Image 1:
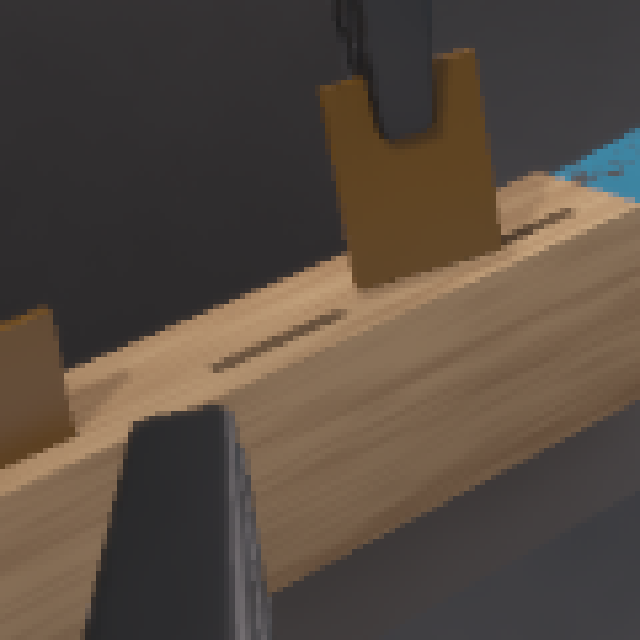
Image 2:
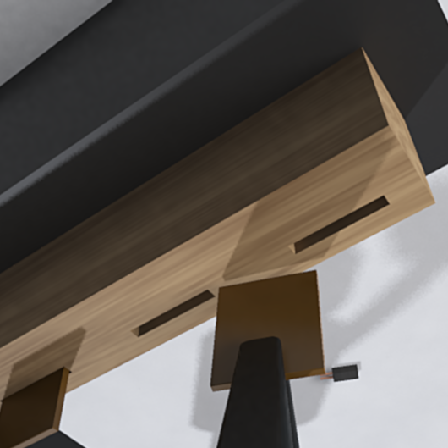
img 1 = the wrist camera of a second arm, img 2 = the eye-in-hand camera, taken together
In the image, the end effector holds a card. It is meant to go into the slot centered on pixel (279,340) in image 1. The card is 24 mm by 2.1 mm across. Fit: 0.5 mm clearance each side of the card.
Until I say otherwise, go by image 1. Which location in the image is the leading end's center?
[429, 269]
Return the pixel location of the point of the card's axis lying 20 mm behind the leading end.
[409, 145]
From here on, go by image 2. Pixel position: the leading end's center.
[268, 281]
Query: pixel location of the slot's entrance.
[171, 314]
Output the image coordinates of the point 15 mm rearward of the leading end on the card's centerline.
[267, 323]
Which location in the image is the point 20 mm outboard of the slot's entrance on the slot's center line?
[168, 375]
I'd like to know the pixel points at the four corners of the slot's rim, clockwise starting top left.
[130, 330], [207, 289], [215, 296], [138, 337]
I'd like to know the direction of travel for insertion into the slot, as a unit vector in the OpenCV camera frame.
[-0.07, -0.71, 0.70]
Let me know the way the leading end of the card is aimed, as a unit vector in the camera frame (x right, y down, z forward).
[0.00, -0.66, 0.75]
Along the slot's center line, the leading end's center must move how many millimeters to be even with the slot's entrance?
2.5 mm
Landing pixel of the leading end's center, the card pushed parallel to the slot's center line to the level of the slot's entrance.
[267, 274]
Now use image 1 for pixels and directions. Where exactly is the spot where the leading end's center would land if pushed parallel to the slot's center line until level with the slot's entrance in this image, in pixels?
[430, 283]
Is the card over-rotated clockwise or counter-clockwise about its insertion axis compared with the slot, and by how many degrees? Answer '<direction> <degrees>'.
clockwise 20
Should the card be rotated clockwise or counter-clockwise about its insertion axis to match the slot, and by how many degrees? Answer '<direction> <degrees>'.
counter-clockwise 20
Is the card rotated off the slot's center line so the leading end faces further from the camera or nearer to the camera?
Nearer
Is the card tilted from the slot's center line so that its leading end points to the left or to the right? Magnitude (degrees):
Right, 4 degrees
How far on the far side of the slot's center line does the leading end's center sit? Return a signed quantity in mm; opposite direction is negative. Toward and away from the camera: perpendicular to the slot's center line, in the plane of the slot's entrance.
14.0
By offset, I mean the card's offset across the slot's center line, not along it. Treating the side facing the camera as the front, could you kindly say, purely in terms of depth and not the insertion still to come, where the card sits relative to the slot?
Behind it
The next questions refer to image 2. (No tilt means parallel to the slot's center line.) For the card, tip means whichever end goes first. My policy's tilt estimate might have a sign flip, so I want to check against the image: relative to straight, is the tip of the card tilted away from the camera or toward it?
The tip is tilted away from the camera.
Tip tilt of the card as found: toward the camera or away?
As found, the tip is tilted 4° away from the camera.
